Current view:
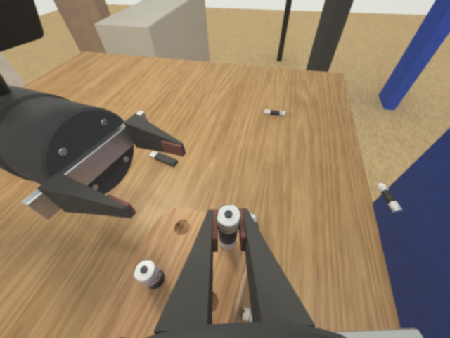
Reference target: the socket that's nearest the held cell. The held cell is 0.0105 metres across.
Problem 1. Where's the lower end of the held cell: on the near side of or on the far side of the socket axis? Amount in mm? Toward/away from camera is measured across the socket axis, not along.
Near side, 1 mm
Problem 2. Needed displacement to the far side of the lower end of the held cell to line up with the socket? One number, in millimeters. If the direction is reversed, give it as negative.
1
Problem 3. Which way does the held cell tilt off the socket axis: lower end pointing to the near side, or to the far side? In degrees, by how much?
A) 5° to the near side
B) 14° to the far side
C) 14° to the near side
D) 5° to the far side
D
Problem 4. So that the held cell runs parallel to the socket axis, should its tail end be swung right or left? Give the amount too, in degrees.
Left, 1°
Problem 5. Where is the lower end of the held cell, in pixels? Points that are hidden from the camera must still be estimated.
[227, 241]
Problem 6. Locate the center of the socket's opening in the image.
[228, 243]
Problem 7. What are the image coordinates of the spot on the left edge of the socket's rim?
[219, 243]
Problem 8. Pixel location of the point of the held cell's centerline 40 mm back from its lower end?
[228, 217]
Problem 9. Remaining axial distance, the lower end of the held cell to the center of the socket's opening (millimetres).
5 mm
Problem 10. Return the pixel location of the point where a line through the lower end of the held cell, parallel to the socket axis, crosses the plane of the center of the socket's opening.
[227, 244]
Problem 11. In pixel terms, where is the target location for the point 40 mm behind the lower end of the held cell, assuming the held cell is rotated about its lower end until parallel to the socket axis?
[226, 210]
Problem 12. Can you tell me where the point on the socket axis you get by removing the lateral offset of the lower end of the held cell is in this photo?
[228, 240]
